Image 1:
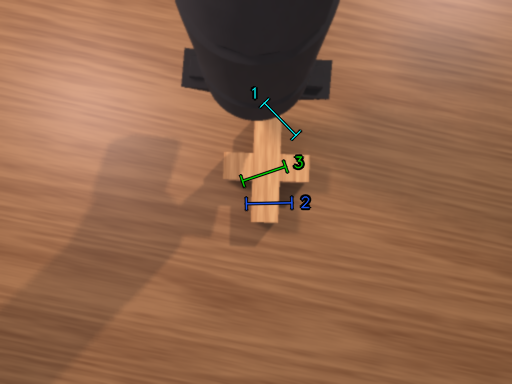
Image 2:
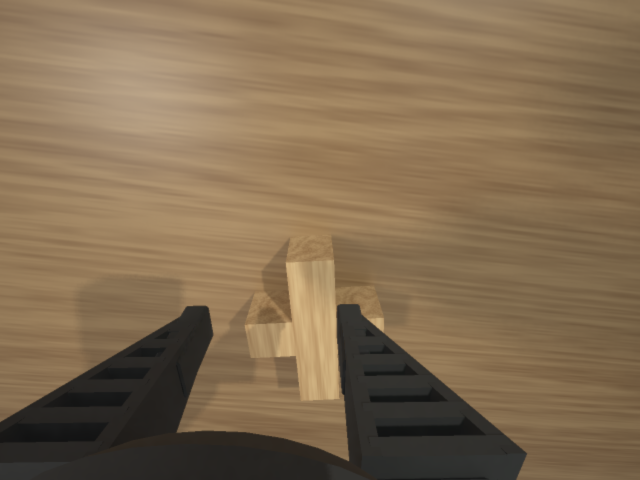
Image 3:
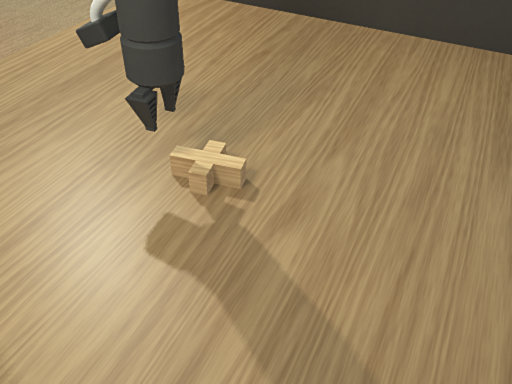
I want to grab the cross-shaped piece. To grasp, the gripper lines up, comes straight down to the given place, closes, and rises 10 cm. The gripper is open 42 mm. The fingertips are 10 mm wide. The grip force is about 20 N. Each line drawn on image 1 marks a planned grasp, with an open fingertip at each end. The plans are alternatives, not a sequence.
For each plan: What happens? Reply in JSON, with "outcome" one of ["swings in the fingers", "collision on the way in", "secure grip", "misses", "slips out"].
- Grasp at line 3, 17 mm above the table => {"outcome": "collision on the way in"}
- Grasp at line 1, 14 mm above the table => {"outcome": "slips out"}
